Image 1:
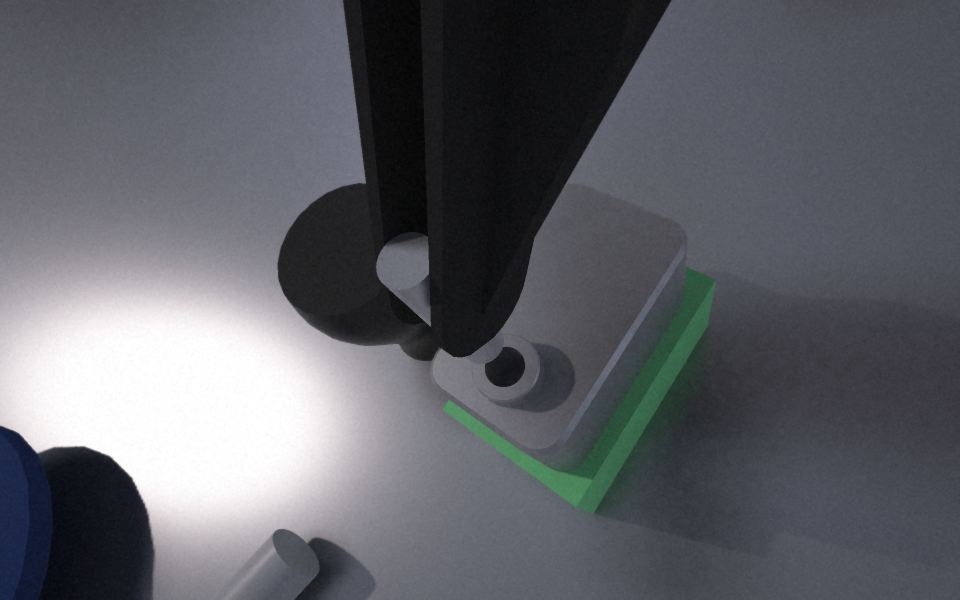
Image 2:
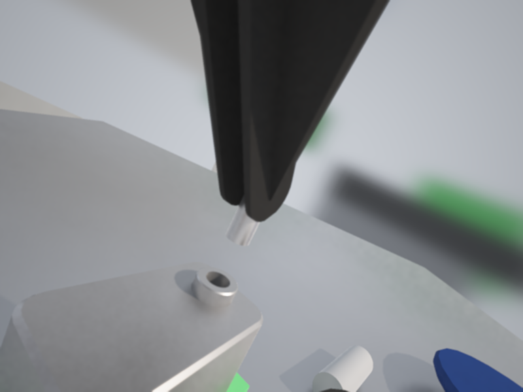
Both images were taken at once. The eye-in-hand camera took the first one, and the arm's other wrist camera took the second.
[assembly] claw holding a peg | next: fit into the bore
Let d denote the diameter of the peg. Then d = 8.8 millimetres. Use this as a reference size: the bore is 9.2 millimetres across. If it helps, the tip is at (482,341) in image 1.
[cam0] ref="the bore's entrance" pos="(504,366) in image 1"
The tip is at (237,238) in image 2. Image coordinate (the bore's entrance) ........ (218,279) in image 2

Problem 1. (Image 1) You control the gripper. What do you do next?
It's lined up and straight, so push it straight in.
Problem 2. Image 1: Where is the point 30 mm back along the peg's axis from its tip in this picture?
(418,274)
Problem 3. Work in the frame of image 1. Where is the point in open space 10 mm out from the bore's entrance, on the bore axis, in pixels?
(491,352)
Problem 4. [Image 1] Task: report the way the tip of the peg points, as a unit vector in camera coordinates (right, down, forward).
[0.31, 0.39, 0.87]
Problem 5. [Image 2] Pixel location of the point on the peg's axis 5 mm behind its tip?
(243,226)
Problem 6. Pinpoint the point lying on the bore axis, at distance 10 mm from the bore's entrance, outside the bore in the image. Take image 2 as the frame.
(229,255)
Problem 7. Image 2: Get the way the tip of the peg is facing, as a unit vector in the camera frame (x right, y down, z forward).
[-0.43, 0.89, 0.16]
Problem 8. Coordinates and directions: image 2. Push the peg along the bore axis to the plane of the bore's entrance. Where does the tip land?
(218,279)
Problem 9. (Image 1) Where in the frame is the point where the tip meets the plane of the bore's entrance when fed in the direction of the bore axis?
(505,366)
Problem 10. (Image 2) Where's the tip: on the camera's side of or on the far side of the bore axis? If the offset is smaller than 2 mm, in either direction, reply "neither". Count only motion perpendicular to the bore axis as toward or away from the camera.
neither
